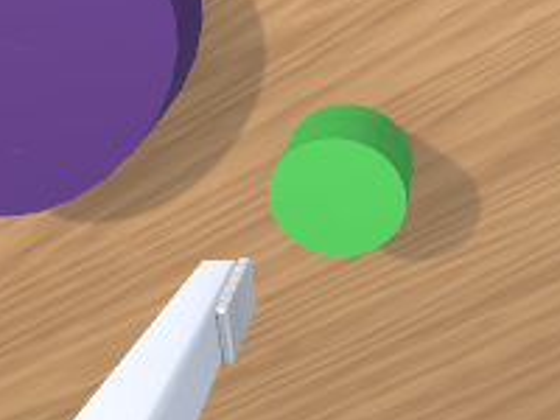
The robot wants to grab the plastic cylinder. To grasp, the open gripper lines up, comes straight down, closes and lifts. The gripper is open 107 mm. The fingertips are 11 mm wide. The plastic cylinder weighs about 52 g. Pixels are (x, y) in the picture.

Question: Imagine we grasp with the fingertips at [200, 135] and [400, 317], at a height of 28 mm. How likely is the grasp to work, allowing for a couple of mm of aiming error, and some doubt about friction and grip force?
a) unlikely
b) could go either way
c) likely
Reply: b
